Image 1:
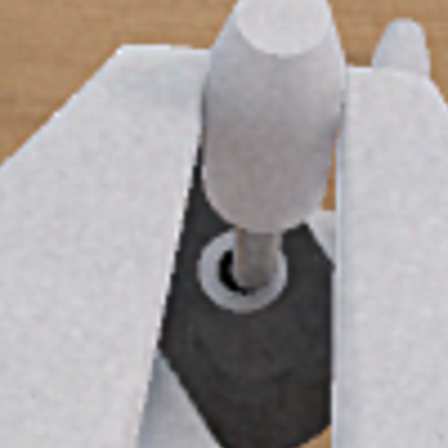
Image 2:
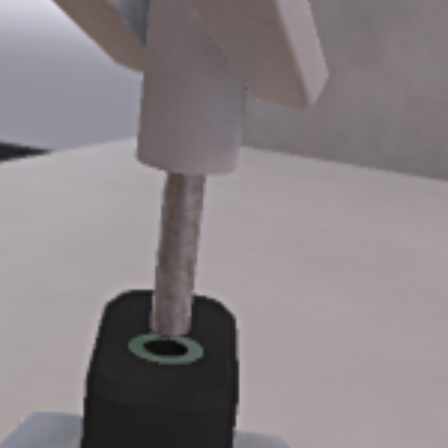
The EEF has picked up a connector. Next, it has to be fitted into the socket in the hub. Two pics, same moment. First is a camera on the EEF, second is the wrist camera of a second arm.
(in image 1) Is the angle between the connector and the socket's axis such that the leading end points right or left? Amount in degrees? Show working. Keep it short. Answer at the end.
Leading end at [254, 271]
30 mm back along its center line: [273, 99]
If it were straight, that would be at [273, 99]
The difference has a component of 0.0 px left
At about 13.68 px/mm, that's 0.0 / 13.68 = 0.0 mm
Its rear end leans asin(0.0 / 30) = 0° that way
Answer: 0°

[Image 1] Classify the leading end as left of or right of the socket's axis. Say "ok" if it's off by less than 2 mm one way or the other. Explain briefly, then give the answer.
Leading end at [254, 271], socket at [242, 270]
Gap along the axis ≈ 2.4 mm
Pushed straight in, it lands at [252, 283]
Its miss has a component of 11.2 px right
Scale that way ≈ 11.23 px/mm
Offset = 11.2 / 11.23 = 1.0 mm
Answer: ok

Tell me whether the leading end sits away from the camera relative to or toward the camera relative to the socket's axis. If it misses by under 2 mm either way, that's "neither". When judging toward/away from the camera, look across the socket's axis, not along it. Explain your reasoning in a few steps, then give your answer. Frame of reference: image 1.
Image 1: leading end at [254, 271], socket at [242, 270]
Image 2: leading end at [169, 333], socket at [165, 348]
Let g be the gap along the axis, d the offset away from image 1's camera, and s the offset to the right in image 1
s ≈ 1.0 mm
In image 1 it looks 0.0 mm out along the axis: 0.42 g + 0.91 d - 0.01 s = 0.0
In image 2 it looks 1.6 mm out along the axis: 0.92 g + 0.32 d - 0.23 s = 1.6
Solving: g = 2.4 mm, d = -1.1 mm
Answer: neither
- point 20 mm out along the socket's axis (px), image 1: [253, 164]
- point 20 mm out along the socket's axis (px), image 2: [185, 161]
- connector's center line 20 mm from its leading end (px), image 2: [189, 141]
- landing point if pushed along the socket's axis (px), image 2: [166, 354]

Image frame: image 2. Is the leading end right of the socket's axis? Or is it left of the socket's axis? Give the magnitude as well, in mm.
0.2 mm right
